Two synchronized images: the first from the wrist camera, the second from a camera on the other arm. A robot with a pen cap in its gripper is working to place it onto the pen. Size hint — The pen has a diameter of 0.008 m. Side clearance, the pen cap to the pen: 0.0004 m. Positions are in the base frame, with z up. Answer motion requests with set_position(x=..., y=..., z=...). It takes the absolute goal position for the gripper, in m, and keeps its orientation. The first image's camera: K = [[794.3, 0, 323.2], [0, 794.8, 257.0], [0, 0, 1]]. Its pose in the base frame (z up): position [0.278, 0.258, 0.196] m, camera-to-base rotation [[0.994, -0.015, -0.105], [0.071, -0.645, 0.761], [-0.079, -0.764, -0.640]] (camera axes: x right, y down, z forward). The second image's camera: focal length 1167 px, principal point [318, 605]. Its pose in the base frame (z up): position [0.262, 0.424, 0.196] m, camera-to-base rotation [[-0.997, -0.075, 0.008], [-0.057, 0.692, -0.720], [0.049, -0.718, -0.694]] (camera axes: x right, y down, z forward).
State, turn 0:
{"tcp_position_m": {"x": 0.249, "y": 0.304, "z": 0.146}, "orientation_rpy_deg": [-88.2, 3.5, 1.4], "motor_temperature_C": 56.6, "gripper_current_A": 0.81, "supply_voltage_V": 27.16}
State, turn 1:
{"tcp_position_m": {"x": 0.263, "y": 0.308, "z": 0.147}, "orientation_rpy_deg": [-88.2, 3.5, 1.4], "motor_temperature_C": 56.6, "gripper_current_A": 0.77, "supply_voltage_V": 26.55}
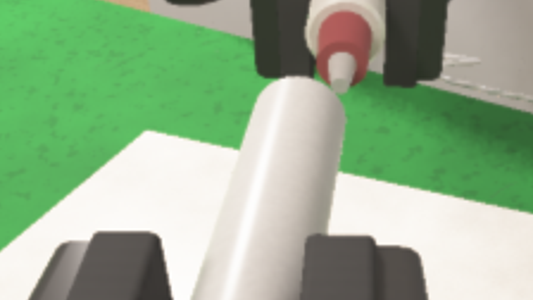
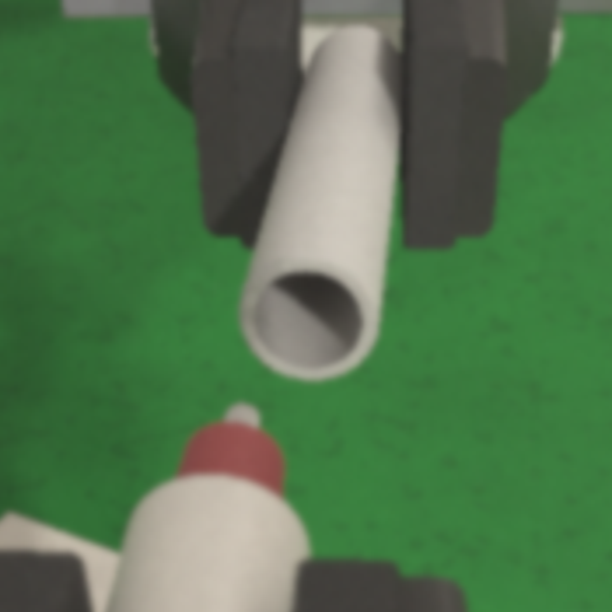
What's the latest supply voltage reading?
26.55 V
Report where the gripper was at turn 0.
{"x": 0.249, "y": 0.304, "z": 0.146}
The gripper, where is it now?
{"x": 0.263, "y": 0.308, "z": 0.147}
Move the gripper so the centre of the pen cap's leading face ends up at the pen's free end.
set_position(x=0.267, y=0.319, z=0.145)
